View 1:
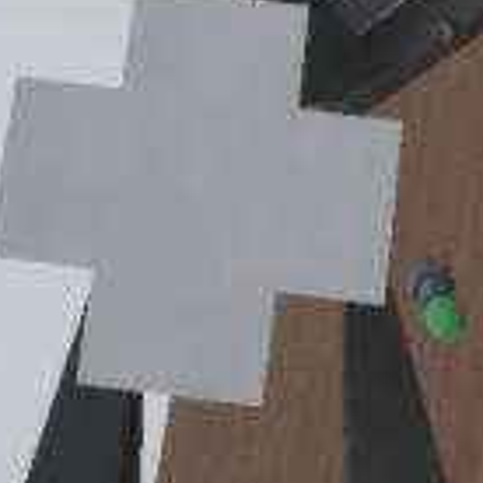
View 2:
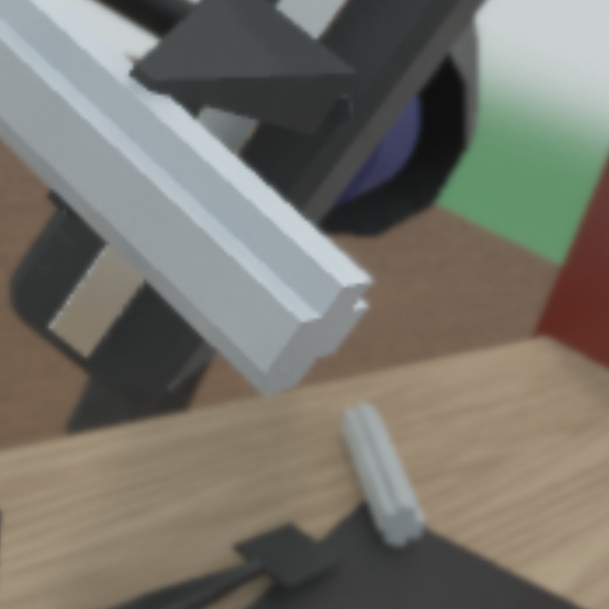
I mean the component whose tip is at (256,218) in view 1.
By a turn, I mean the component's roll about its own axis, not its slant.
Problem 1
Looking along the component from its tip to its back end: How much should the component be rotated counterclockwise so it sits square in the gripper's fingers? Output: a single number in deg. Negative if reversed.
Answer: -7
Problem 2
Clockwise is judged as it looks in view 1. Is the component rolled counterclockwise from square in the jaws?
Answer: No
